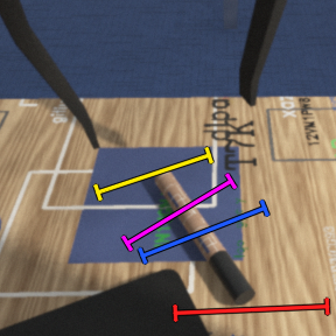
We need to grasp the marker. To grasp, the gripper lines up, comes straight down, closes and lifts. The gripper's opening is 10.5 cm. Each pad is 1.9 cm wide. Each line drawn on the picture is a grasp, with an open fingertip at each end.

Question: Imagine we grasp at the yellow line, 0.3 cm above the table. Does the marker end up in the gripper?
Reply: No
